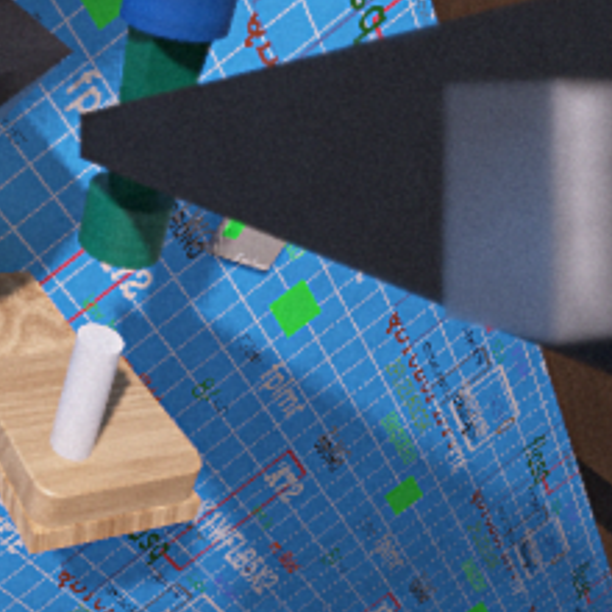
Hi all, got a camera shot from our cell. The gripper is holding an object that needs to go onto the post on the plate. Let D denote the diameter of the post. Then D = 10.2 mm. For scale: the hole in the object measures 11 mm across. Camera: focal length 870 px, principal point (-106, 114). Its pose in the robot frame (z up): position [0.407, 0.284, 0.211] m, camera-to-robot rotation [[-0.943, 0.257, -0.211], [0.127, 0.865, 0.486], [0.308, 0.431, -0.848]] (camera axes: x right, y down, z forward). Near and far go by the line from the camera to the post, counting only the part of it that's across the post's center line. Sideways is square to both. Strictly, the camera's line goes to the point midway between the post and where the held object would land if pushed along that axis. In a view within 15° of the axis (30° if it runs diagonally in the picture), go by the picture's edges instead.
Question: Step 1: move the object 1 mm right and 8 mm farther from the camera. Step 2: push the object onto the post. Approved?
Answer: Yes. It's already straight, so go ahead.

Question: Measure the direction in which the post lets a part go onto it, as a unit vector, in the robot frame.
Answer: [0.26, 0.97, 0.00]

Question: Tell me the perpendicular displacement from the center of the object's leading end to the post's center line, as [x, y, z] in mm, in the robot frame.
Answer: [-5.7, 1.5, -5.0]

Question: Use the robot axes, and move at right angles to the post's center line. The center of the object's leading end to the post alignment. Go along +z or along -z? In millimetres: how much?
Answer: -z, 5 mm

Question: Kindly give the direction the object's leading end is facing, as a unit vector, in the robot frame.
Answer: [0.23, 0.97, 0.00]

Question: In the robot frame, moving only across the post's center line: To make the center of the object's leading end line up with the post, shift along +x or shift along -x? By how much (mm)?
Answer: -x, 6 mm

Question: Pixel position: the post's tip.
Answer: (100, 338)

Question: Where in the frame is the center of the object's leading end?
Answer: (118, 246)

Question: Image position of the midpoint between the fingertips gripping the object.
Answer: (123, 135)

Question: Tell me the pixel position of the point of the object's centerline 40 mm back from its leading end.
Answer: (163, 64)

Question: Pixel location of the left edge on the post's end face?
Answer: (78, 331)

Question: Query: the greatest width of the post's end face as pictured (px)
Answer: 47 px

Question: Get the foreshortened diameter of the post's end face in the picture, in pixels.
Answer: 27 px

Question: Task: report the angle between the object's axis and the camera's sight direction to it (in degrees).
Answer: 59 degrees

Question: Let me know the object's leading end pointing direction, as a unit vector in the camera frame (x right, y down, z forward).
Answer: [-0.09, 0.90, 0.43]

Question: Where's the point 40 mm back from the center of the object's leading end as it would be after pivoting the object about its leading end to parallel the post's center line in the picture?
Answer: (168, 63)

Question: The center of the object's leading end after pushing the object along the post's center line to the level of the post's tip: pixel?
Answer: (88, 356)
